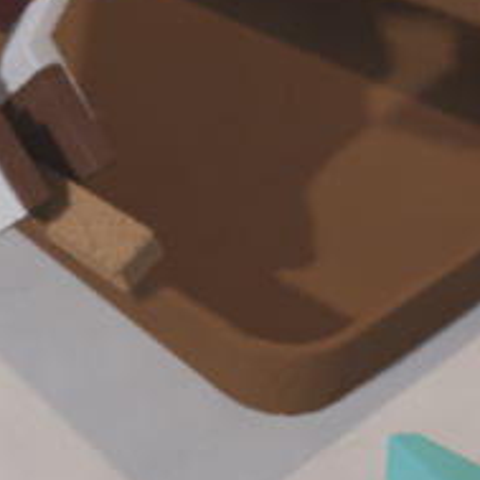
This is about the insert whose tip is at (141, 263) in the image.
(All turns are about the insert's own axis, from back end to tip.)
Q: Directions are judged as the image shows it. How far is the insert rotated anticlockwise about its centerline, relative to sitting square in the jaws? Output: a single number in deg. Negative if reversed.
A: 25
